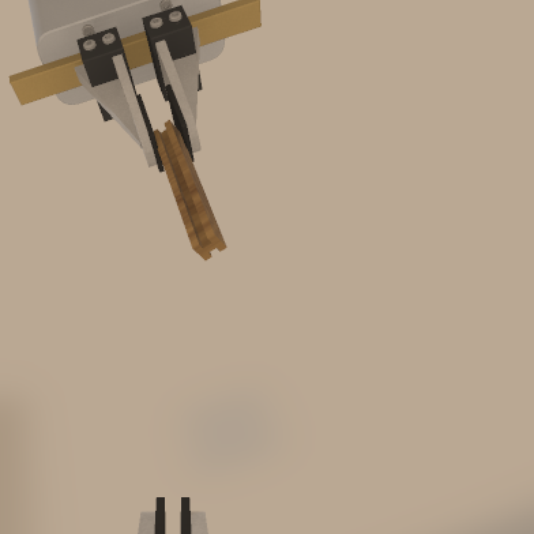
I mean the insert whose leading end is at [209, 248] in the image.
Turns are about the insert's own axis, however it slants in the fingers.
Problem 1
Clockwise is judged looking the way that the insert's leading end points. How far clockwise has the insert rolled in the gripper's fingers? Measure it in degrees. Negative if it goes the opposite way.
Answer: 22
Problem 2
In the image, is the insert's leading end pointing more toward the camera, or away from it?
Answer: Toward
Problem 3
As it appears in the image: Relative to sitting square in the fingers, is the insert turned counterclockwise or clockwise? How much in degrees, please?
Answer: Counterclockwise, 22 degrees
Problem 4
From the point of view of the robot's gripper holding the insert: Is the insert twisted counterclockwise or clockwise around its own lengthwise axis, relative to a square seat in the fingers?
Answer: Clockwise
